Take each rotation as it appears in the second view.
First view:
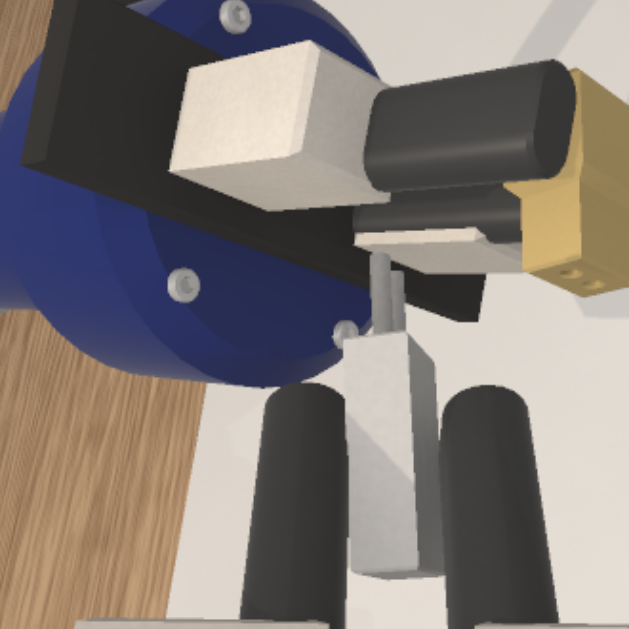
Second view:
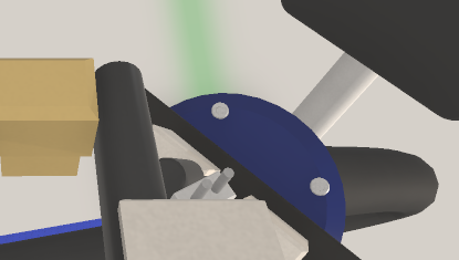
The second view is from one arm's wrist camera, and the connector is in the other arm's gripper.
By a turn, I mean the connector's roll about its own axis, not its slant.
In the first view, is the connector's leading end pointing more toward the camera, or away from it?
Away

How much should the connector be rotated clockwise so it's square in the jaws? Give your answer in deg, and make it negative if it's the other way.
-17

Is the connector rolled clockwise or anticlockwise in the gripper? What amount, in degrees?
17° clockwise
